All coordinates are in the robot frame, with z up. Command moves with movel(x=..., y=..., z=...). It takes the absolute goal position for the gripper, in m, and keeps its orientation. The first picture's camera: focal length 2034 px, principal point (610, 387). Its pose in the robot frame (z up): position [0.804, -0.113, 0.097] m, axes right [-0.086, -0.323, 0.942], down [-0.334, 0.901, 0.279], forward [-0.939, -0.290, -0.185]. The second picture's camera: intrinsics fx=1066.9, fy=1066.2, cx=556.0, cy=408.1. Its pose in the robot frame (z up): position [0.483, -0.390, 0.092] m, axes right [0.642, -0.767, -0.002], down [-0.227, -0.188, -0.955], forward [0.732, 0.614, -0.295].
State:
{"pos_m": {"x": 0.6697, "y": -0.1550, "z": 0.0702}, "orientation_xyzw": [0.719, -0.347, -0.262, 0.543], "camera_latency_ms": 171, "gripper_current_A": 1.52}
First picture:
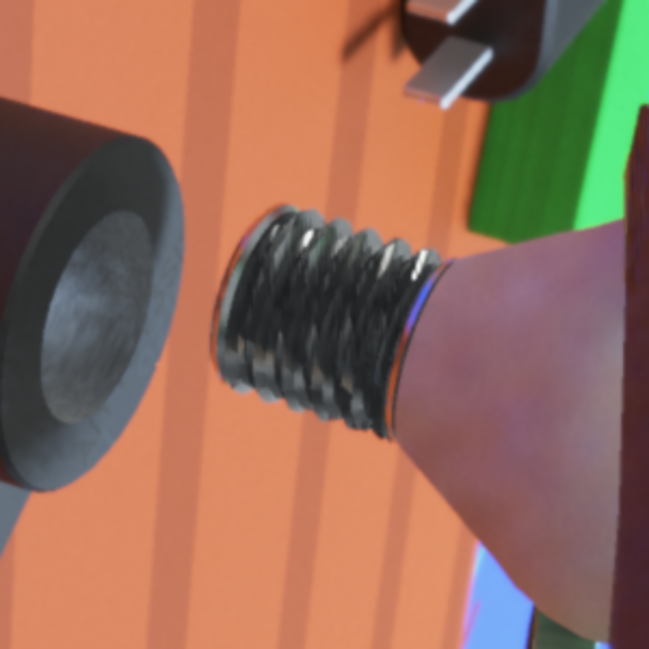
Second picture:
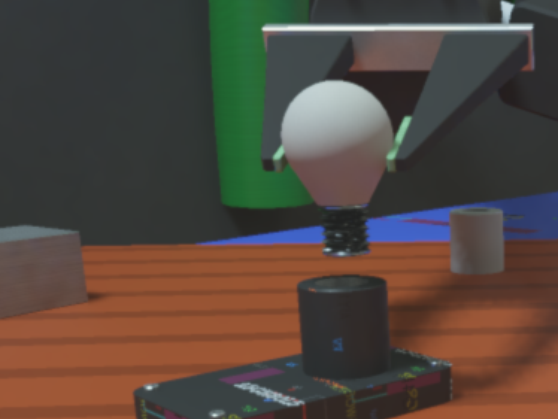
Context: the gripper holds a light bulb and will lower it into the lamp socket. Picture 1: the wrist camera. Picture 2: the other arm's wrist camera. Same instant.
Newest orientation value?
[0.719, -0.347, -0.262, 0.543]
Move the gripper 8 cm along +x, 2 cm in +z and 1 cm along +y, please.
movel(x=0.7497, y=-0.1450, z=0.0902)
